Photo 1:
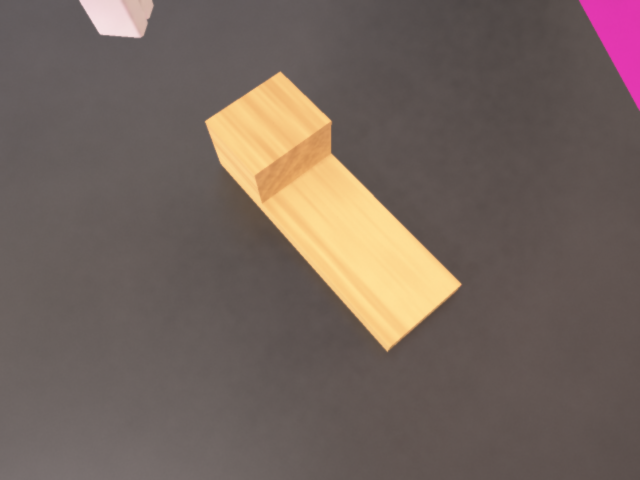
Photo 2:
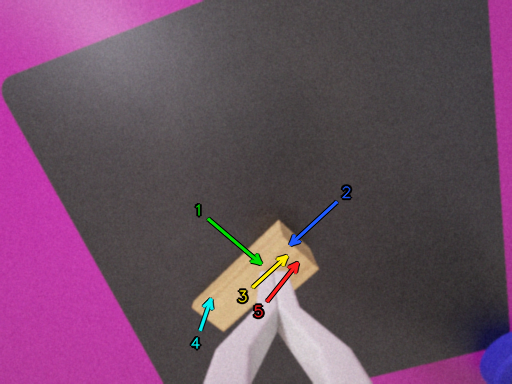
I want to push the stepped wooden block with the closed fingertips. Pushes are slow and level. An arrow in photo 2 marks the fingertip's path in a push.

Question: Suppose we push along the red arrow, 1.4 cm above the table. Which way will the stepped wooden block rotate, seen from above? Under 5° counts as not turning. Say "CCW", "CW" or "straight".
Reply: CCW
